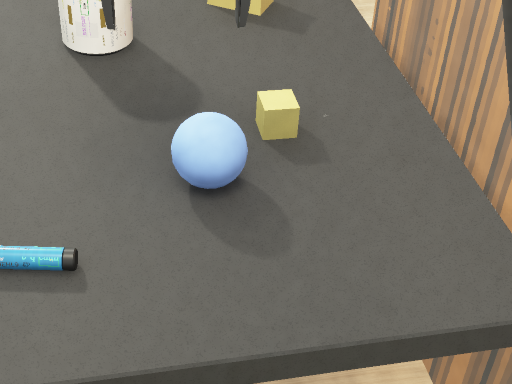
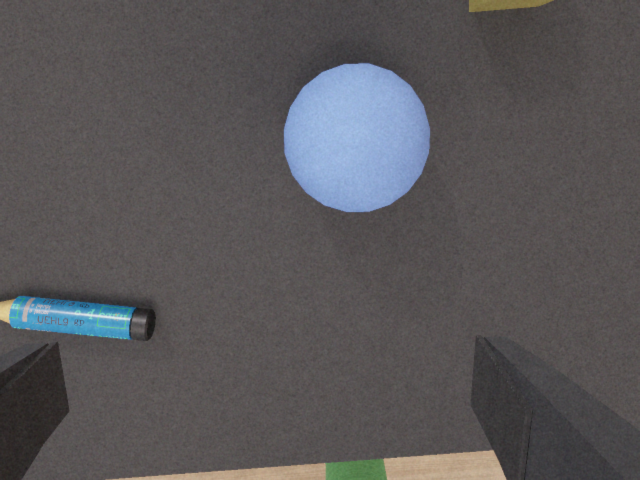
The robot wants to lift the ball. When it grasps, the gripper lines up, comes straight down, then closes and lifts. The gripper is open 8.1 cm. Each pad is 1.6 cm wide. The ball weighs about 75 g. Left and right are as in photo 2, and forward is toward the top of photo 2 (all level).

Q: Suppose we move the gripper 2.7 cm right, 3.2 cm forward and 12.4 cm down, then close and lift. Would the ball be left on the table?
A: No.

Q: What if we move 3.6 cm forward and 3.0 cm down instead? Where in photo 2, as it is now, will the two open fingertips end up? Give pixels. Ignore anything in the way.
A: [103, 172] and [447, 168]

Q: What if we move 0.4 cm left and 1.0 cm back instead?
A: [51, 420] and [449, 414]

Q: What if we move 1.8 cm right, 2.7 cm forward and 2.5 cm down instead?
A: [178, 213] and [527, 209]

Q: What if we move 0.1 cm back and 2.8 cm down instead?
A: [118, 321] and [439, 316]

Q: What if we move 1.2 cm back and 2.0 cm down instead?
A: [110, 375] and [444, 370]

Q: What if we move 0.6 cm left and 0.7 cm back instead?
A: [37, 405] and [438, 399]
